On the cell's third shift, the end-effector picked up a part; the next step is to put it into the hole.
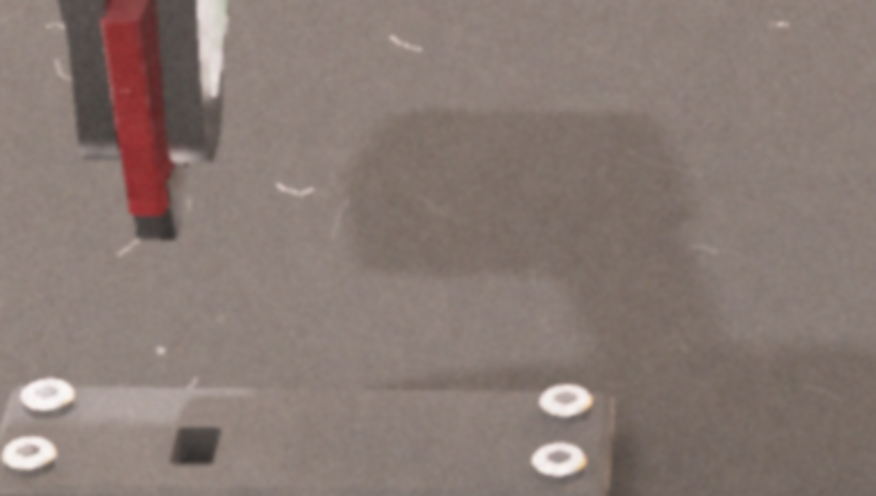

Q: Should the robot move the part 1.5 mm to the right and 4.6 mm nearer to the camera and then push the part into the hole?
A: No. Tilt the part's top 3° to the right, pivoting on its leading end. Roll it 6° anticlockwise, as seen from its top. Then make that move, and slide it straight in.

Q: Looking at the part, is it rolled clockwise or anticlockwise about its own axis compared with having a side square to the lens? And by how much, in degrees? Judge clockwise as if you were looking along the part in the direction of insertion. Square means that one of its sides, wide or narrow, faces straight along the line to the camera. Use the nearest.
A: 19° clockwise

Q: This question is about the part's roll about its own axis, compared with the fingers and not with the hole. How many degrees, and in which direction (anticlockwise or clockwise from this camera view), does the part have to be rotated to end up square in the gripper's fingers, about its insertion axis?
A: 6°, anticlockwise
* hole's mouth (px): [195, 446]
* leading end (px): [164, 223]
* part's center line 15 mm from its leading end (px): [148, 113]
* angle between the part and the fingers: 5°
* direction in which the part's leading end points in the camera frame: [0.07, 0.85, 0.52]
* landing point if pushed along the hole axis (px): [181, 426]
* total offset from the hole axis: 4.9 mm
